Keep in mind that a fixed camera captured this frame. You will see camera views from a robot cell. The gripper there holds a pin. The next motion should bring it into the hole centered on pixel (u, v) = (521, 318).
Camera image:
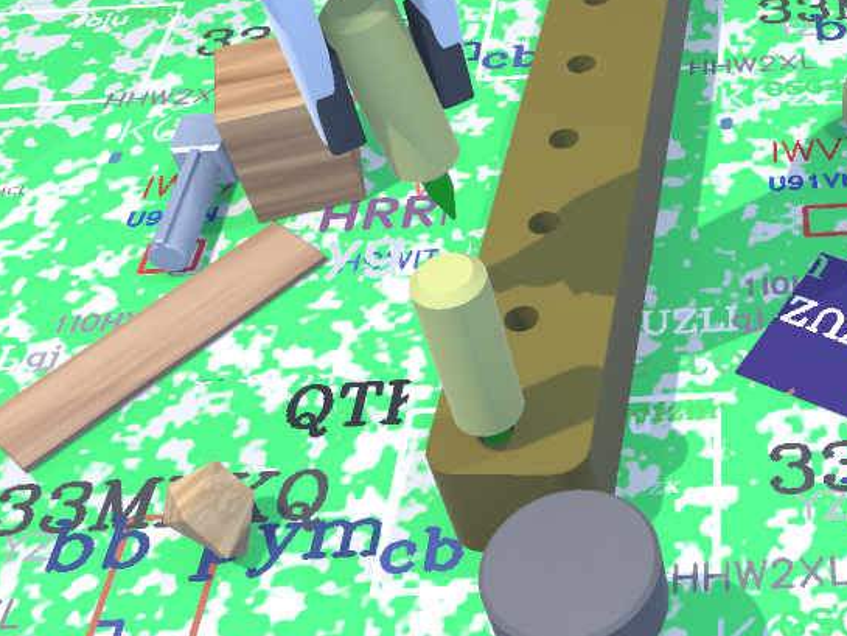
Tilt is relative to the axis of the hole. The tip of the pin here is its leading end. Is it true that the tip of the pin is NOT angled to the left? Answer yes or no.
yes
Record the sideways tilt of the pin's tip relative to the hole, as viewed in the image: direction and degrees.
Right, 6°
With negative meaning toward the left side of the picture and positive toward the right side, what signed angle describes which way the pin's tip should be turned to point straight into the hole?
-6°
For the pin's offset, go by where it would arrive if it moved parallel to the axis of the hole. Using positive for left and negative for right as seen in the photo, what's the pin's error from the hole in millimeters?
+7 mm
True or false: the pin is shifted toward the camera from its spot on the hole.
False
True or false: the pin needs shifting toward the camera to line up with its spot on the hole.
True
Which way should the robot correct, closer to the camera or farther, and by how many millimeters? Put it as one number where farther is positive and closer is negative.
-10 mm
